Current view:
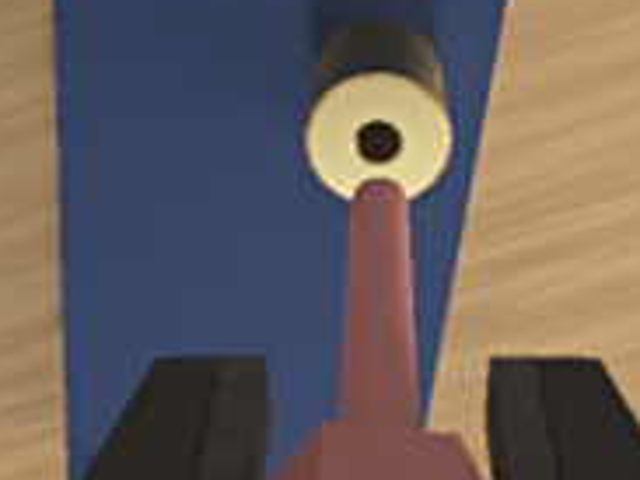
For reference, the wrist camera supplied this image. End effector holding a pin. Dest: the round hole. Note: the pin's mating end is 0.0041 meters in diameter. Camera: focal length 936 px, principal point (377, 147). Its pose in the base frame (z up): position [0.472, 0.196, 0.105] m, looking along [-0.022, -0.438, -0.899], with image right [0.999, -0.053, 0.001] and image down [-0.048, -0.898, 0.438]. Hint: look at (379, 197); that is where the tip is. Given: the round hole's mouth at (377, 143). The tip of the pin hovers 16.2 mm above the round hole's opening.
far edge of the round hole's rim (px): (377, 164)
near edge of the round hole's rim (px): (377, 122)
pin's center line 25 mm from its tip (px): (378, 443)
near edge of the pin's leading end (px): (379, 179)
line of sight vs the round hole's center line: 25.8°
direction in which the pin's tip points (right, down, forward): [0.00, -0.44, 0.90]
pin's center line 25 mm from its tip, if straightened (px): (380, 443)
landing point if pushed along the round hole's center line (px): (378, 108)
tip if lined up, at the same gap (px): (378, 237)

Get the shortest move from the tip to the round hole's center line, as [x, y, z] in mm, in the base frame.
[-0.3, -3.4, 0.0]

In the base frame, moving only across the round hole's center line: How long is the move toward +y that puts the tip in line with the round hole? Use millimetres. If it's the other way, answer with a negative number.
-3.4

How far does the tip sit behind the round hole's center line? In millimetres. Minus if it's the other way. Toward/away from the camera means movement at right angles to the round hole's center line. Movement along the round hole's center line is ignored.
-3.5

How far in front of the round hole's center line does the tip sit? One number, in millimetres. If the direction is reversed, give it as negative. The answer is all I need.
3.5
